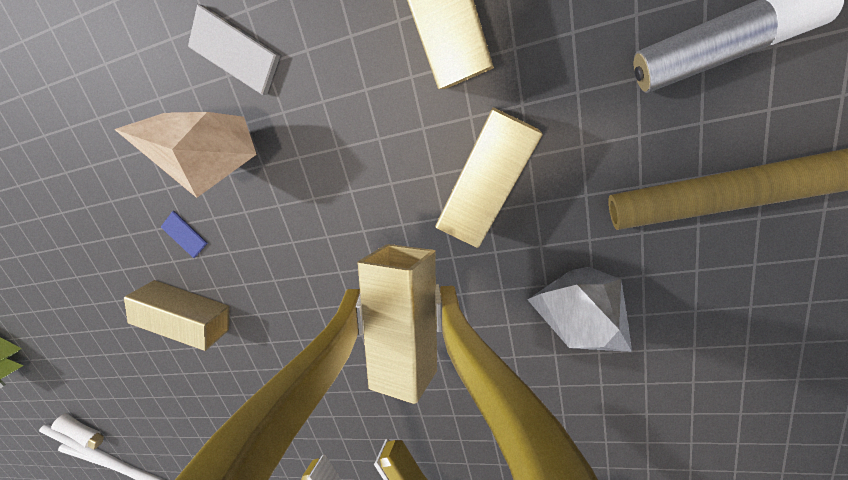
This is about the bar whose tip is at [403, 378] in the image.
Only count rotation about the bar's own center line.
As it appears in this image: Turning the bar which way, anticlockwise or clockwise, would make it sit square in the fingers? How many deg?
26.0° anticlockwise

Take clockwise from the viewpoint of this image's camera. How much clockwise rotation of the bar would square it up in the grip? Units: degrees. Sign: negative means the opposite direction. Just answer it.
-26.0

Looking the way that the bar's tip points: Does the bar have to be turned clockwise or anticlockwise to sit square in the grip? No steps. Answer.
anticlockwise

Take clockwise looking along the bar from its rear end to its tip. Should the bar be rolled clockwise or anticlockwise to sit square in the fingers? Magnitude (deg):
26.0° anticlockwise
